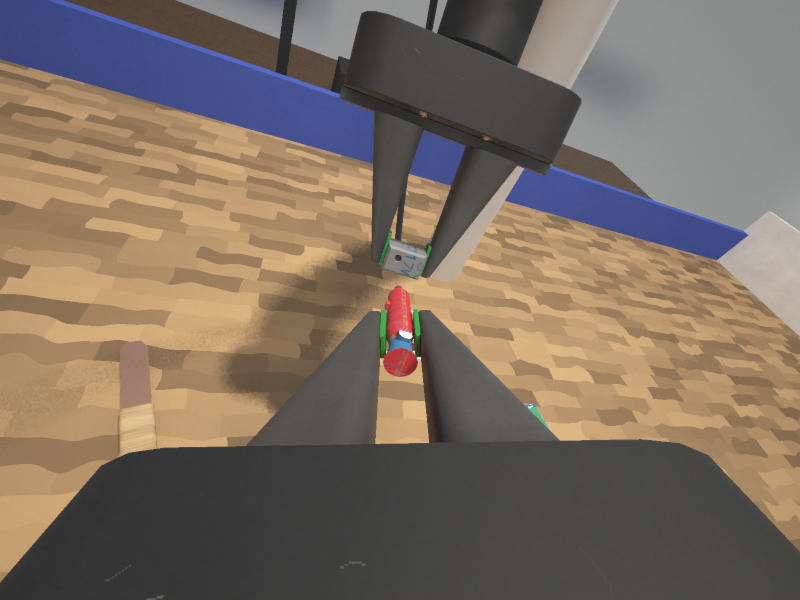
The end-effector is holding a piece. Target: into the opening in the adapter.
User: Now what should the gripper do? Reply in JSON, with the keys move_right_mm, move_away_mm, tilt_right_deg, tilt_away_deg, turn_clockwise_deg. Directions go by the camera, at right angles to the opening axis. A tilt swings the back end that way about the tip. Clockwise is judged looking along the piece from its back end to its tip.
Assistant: {"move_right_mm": 0.0, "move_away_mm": 0.0, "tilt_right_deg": 0, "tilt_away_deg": 0, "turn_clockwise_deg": 0}
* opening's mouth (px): (398, 258)
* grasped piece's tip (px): (398, 288)
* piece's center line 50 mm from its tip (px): (400, 346)
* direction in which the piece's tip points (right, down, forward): [0.00, -0.43, 0.90]
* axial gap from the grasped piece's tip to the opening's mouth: 43.6 mm
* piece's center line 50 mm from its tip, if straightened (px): (399, 346)
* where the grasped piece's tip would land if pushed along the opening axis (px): (398, 258)
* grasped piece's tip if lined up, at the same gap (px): (398, 288)
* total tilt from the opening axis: 0°
